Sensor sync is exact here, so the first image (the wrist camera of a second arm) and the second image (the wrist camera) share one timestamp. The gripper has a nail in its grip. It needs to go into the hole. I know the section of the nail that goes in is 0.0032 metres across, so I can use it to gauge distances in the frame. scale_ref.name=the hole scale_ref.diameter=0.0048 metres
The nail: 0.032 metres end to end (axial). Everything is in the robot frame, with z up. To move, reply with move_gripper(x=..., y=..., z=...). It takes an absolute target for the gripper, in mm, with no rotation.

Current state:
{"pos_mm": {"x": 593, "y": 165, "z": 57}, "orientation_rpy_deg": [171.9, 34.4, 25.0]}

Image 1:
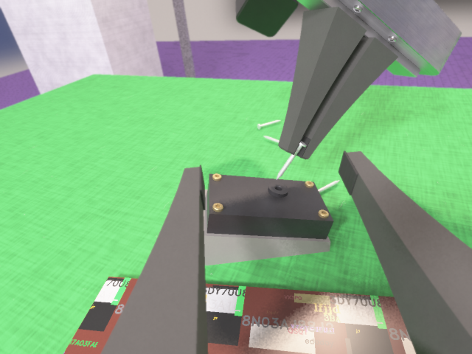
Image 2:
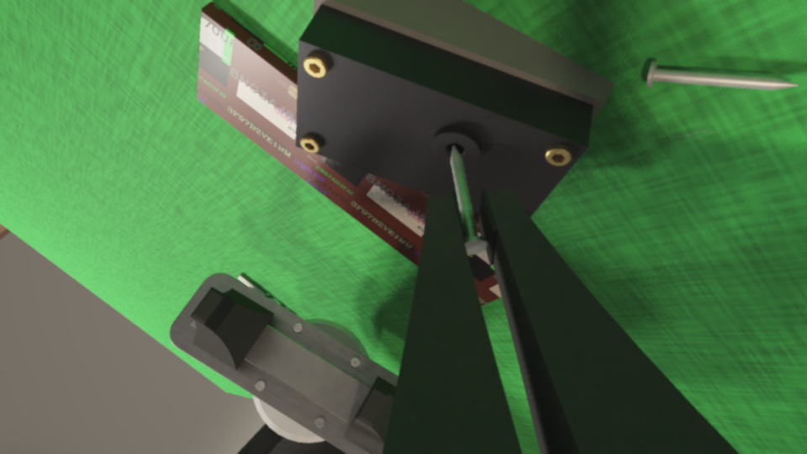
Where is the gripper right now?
{"x": 593, "y": 165, "z": 57}
